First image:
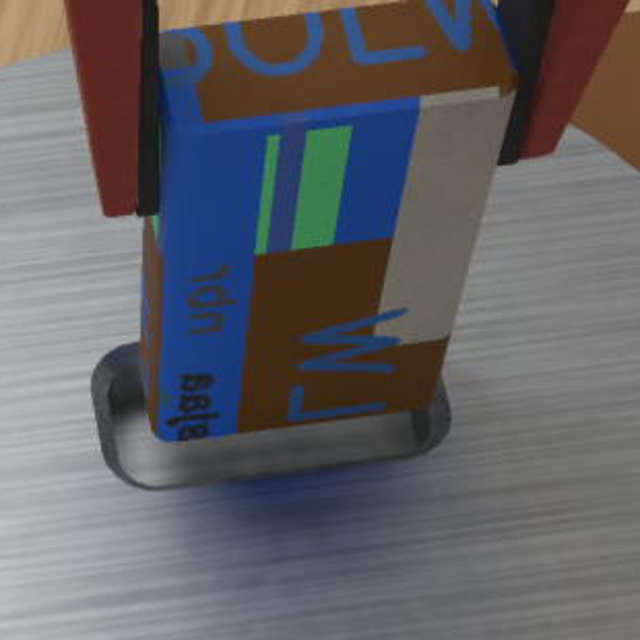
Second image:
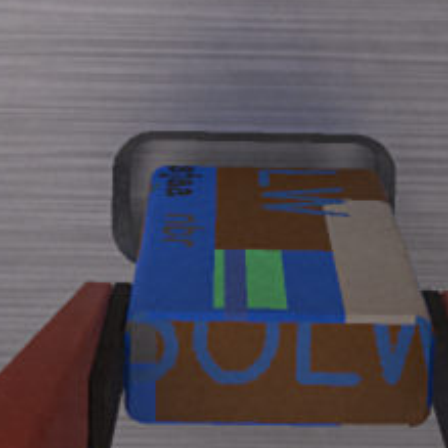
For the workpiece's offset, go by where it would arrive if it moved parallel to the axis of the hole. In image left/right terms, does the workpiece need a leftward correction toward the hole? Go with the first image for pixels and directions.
Yes

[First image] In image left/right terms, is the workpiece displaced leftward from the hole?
No
